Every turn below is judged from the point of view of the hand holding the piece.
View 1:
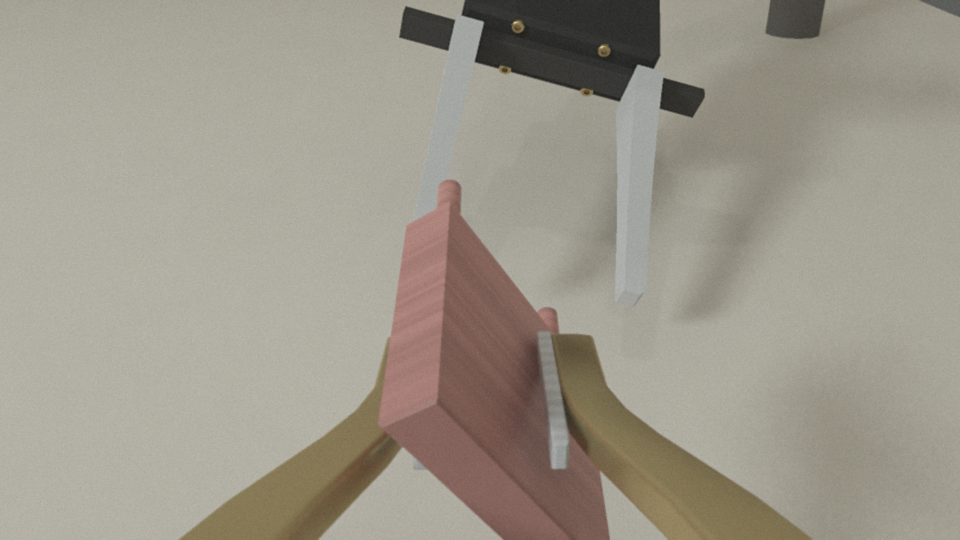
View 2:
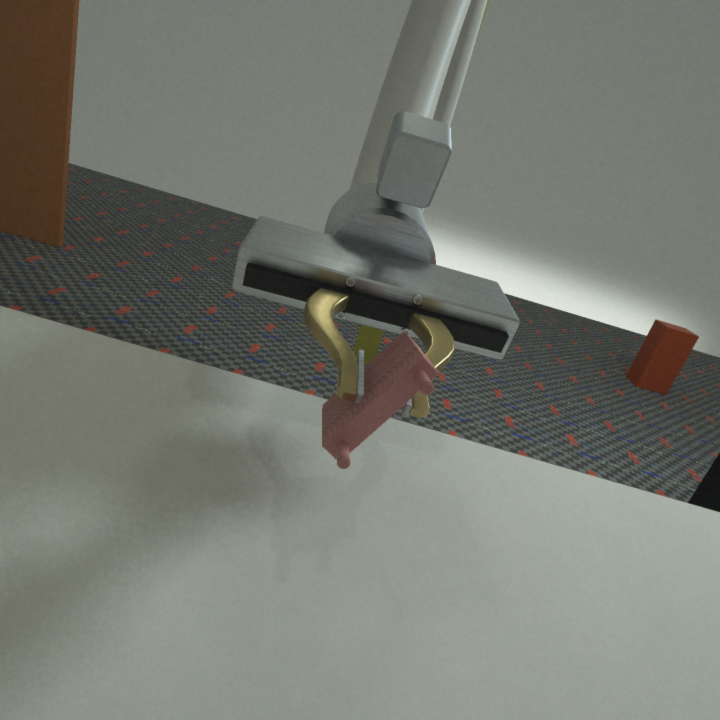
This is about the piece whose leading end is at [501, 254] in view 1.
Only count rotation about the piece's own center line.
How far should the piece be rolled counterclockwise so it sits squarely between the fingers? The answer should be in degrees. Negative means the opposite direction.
-32
